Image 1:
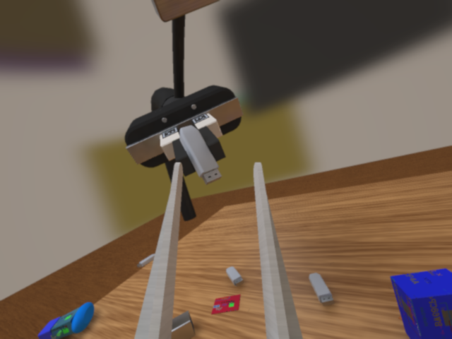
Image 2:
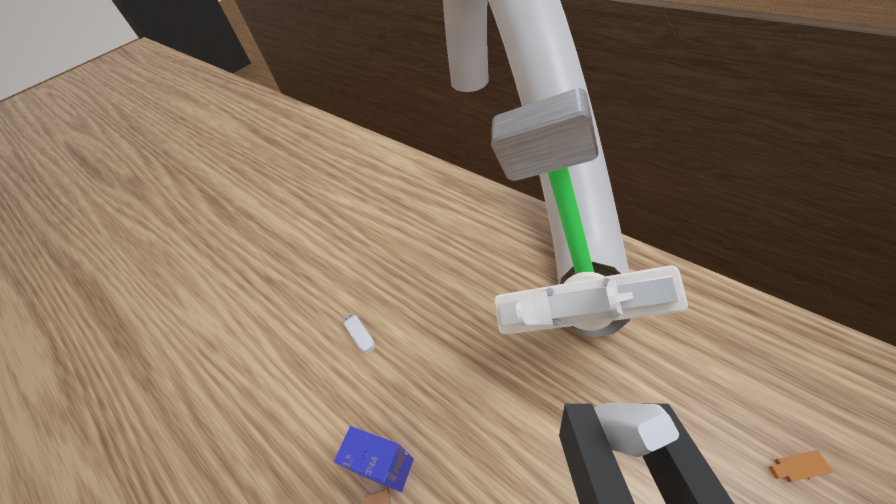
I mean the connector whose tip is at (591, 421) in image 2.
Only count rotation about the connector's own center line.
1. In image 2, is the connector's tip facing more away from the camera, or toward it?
away
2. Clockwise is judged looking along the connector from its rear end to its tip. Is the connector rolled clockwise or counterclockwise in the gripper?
counterclockwise
